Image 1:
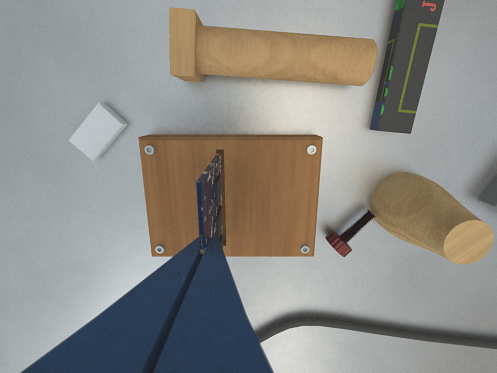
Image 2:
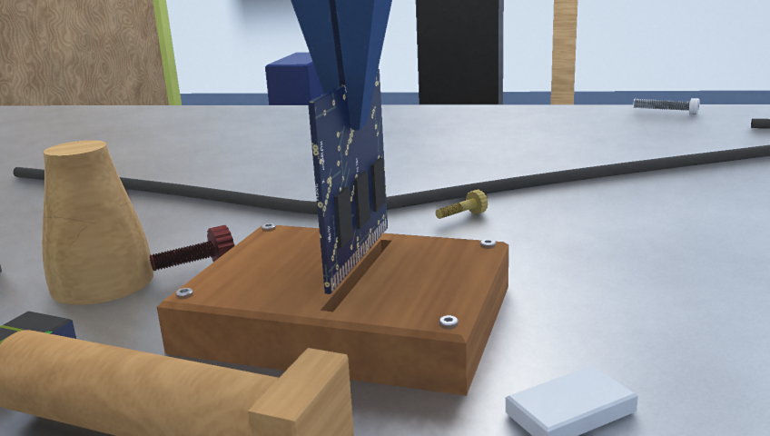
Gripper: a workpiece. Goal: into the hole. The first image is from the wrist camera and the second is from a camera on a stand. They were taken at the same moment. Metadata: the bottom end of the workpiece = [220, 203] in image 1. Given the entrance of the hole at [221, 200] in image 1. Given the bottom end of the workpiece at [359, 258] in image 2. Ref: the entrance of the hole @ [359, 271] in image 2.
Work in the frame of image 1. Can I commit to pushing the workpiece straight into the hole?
Yes. It's lined up and straight, so slide it straight in.
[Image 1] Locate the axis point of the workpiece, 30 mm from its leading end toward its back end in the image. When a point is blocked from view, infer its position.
[211, 231]
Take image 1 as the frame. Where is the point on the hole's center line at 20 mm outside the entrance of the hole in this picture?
[216, 215]
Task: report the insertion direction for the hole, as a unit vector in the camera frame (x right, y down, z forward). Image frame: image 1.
[0.00, -0.28, 0.96]
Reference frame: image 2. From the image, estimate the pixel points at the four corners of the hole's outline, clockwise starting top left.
[381, 239], [392, 240], [333, 311], [320, 310]
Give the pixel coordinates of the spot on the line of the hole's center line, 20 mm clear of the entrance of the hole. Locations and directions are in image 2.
[355, 206]
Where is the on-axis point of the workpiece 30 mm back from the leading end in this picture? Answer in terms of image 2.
[352, 156]
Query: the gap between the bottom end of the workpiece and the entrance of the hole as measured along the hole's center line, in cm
0.4 cm
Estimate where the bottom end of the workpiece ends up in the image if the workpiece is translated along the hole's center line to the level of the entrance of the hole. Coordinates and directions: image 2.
[360, 271]
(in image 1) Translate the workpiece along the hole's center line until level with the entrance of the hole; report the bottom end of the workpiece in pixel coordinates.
[221, 200]
